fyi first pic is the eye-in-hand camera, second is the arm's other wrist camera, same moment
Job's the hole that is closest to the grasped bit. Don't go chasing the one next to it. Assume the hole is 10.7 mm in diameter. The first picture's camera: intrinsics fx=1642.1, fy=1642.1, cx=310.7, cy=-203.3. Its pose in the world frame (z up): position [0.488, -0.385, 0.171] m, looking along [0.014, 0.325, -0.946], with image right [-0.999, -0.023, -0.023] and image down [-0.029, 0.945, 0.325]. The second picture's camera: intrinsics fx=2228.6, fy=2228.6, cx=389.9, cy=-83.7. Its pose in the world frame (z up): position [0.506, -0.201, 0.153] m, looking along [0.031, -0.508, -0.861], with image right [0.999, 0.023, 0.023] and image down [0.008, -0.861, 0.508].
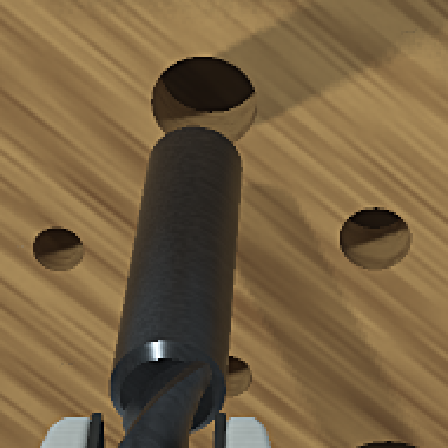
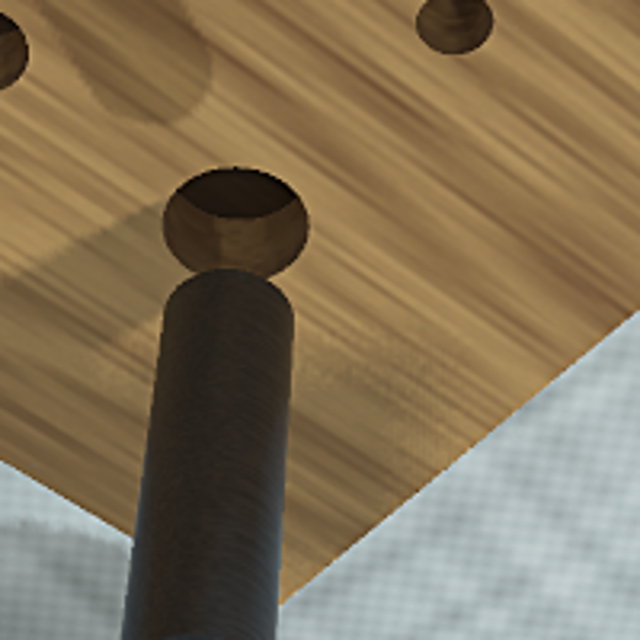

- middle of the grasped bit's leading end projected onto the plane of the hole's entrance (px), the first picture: [204, 109]
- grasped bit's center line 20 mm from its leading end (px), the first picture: [179, 292]
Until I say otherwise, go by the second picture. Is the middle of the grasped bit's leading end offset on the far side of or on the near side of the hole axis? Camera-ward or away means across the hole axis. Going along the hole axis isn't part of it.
near side
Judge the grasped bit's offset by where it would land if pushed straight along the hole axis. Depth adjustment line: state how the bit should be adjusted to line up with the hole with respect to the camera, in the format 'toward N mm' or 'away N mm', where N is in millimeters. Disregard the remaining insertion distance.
away 0.6 mm
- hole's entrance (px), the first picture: [204, 103]
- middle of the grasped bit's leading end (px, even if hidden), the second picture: [229, 311]
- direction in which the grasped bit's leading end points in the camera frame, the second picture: [0.00, -0.50, 0.86]
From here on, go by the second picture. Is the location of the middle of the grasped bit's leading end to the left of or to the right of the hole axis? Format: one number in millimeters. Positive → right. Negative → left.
-0.1
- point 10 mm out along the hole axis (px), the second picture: [230, 318]
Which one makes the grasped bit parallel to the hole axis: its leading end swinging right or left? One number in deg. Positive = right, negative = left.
-1
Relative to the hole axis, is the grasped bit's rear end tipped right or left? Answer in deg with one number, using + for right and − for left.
-1
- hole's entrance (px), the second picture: [235, 226]
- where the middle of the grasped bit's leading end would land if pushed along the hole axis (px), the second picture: [235, 219]
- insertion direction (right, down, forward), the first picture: [0.02, -0.32, 0.95]
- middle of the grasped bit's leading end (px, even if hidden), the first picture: [195, 162]
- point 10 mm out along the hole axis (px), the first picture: [195, 156]
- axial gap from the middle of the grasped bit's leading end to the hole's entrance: 10.0 mm
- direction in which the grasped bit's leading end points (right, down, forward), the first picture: [0.00, -0.33, 0.94]
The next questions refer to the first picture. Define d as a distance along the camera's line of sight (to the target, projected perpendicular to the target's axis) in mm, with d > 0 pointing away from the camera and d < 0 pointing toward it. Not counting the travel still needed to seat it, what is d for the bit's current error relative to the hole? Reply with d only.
0.6
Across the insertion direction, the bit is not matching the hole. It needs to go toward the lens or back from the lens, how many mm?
Toward the lens, 0.6 mm.
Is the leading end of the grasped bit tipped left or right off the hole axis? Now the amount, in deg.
1° left
